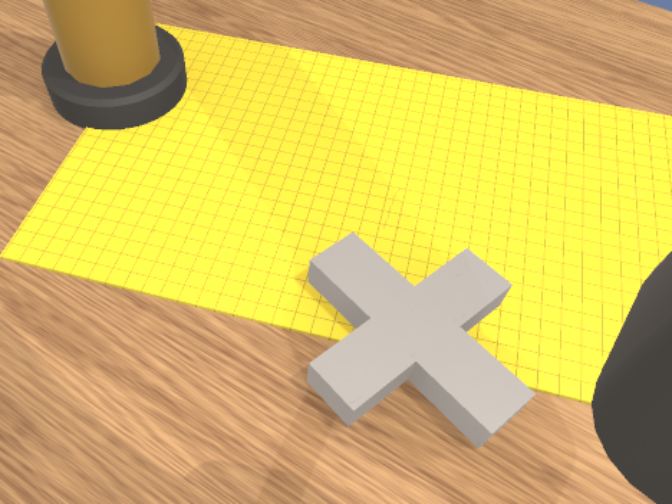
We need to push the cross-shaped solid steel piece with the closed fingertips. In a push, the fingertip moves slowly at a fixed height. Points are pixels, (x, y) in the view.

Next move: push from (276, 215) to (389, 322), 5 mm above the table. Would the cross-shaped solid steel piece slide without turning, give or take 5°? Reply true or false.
true
